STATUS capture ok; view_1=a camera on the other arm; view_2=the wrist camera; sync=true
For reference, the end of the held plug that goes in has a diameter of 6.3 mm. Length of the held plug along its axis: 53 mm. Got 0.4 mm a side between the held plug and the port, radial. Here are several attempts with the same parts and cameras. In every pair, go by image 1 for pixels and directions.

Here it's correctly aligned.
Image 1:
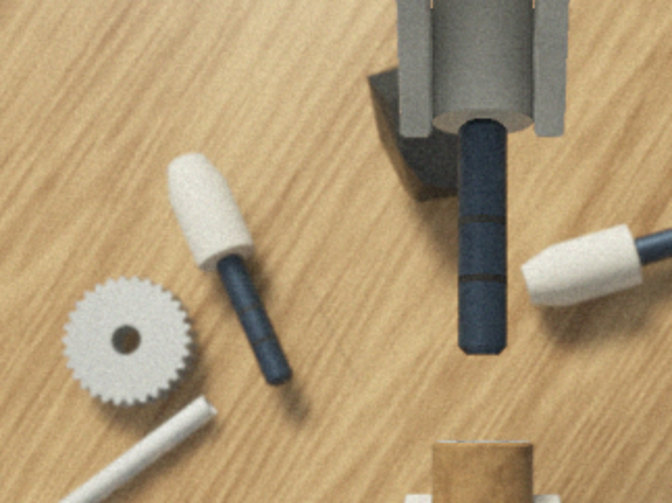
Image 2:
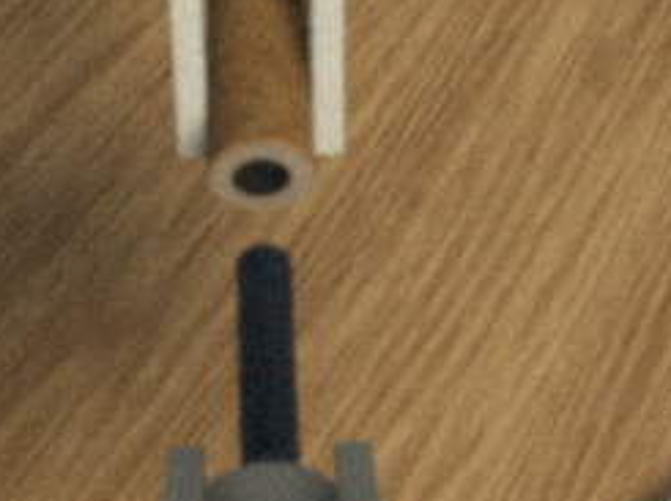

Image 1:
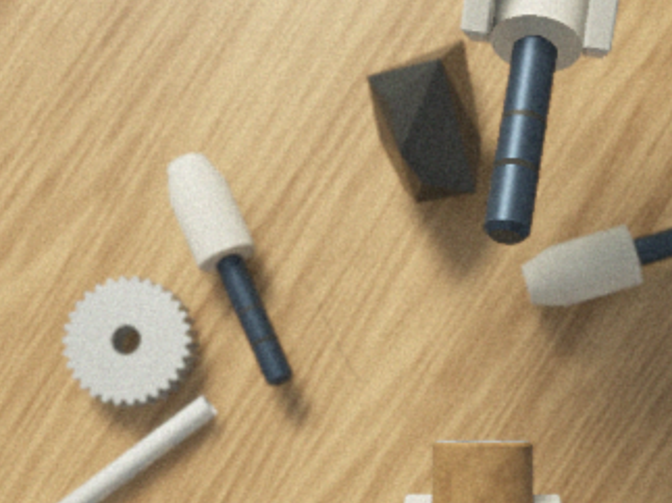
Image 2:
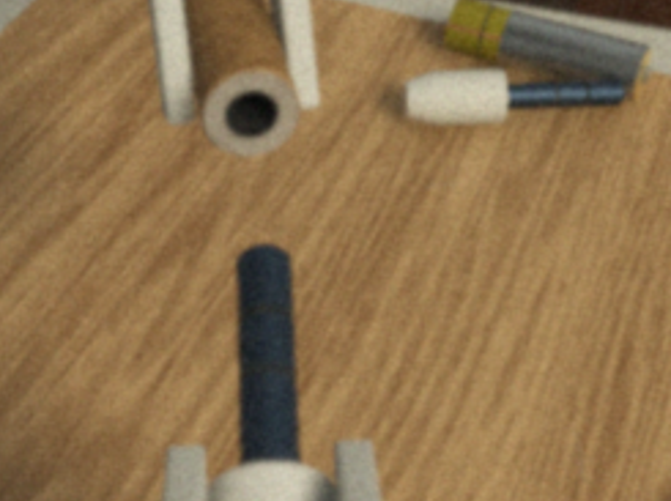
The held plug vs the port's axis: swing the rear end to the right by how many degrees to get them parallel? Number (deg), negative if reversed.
-8
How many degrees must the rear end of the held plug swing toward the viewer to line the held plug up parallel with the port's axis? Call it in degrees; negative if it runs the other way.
17
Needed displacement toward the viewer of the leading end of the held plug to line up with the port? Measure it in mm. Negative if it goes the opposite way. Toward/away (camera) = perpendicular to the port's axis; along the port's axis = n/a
2
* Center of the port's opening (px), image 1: (482, 441)
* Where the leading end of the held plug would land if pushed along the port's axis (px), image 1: (505, 441)
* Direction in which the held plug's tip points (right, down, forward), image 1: [-0.15, 0.94, -0.32]
